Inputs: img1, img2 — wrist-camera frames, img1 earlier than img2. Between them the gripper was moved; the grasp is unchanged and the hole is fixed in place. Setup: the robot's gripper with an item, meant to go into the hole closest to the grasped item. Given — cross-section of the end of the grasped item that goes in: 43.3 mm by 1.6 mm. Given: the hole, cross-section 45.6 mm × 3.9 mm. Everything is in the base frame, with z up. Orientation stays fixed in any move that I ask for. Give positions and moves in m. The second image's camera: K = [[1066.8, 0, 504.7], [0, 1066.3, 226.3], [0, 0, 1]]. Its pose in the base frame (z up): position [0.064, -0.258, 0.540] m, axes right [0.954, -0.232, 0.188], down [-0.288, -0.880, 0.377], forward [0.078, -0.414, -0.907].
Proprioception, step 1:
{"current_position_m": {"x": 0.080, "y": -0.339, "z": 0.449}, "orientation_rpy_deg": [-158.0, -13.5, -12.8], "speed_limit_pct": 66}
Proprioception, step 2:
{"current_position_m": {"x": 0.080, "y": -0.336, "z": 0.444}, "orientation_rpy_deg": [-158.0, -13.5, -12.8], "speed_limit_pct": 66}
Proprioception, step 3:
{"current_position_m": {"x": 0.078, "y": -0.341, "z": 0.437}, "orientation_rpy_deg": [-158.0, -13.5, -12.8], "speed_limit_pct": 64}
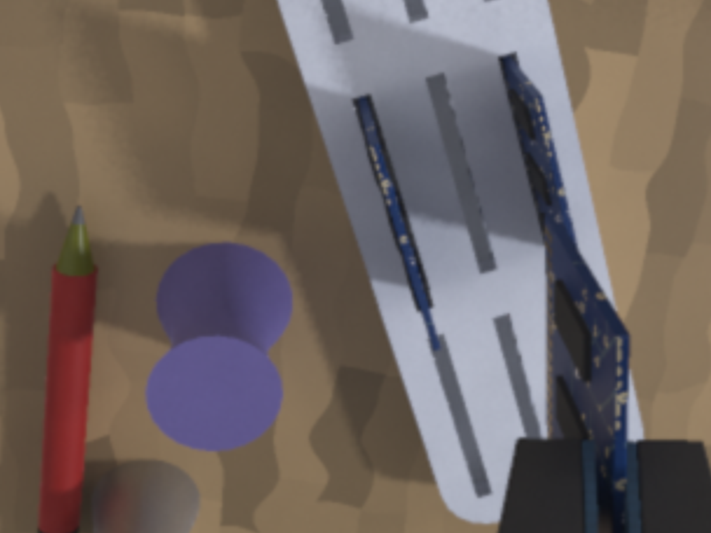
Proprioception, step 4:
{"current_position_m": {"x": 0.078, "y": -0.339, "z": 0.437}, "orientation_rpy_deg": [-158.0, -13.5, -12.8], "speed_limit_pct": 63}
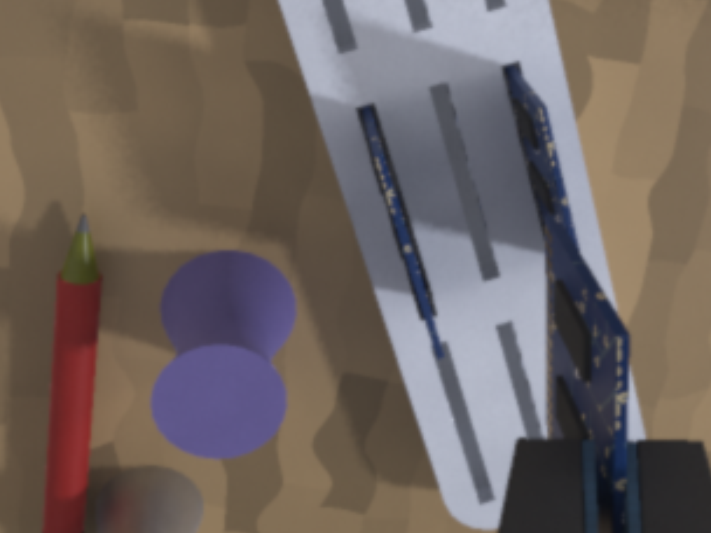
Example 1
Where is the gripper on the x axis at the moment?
0.078 m

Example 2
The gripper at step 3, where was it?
{"x": 0.078, "y": -0.341, "z": 0.437}

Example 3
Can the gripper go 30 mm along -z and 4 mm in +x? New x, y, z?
{"x": 0.082, "y": -0.339, "z": 0.407}
